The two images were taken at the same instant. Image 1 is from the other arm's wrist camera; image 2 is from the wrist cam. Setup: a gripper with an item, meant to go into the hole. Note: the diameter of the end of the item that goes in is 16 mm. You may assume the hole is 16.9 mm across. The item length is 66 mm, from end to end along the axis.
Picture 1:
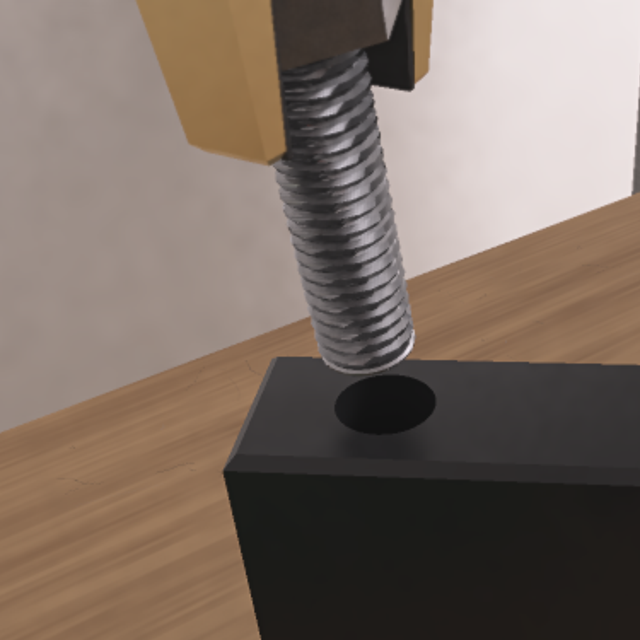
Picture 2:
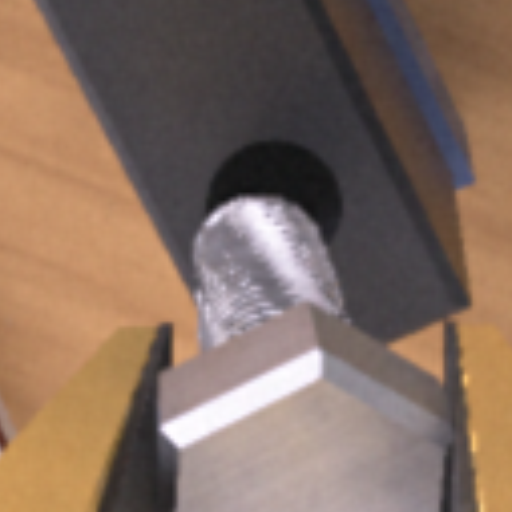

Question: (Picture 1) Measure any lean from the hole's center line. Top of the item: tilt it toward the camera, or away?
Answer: Away
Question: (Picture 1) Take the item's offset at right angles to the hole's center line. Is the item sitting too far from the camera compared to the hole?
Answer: Yes
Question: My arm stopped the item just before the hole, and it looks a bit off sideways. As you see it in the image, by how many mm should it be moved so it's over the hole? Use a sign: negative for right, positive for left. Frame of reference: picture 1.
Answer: -1.9 mm
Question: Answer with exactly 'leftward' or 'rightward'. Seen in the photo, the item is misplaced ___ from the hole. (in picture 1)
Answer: leftward
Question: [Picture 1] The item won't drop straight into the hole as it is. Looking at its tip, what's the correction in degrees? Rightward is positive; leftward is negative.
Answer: -5°
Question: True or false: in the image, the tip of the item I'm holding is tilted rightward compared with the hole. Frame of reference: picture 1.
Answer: True
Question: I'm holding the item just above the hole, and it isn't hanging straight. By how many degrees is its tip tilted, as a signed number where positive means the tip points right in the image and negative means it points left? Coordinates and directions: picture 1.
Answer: 5°
